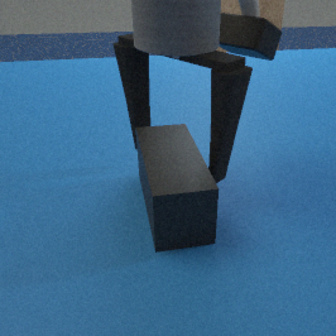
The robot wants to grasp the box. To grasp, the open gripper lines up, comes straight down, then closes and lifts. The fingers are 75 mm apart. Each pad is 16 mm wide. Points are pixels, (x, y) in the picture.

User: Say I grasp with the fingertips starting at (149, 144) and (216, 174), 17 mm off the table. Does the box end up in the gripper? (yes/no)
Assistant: no
